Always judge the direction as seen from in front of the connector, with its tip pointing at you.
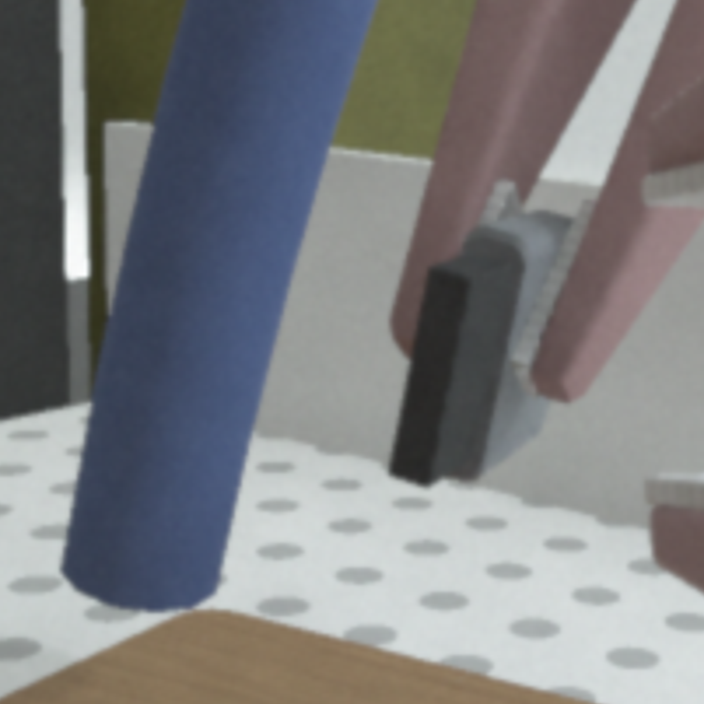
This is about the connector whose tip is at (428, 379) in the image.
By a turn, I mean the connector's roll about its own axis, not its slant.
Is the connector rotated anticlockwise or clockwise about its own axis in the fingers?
Clockwise

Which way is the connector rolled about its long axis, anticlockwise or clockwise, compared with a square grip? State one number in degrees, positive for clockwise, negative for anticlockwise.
+4
